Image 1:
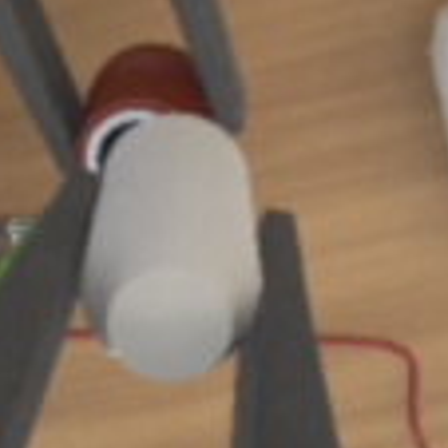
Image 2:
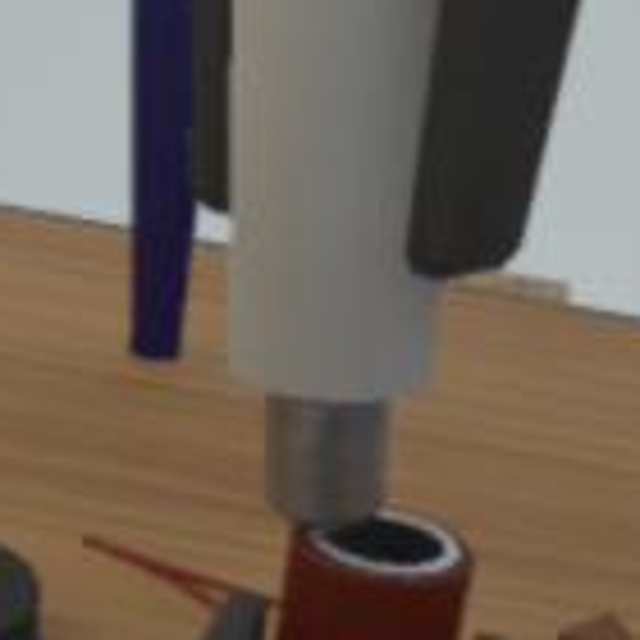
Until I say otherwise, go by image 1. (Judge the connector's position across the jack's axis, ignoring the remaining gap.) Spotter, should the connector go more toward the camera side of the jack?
No
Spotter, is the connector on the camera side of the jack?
Yes
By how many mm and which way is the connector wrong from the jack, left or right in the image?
4.7 mm right
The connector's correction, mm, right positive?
-4.7 mm
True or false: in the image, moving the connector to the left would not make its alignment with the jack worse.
True
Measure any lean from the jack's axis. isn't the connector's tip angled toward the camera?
no
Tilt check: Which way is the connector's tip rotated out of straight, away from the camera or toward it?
The tip is rotated 5° away from the camera.
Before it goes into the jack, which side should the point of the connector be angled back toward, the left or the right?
It should be angled back toward the right.
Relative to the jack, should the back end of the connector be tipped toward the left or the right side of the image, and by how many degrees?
Toward the left side, 3 degrees
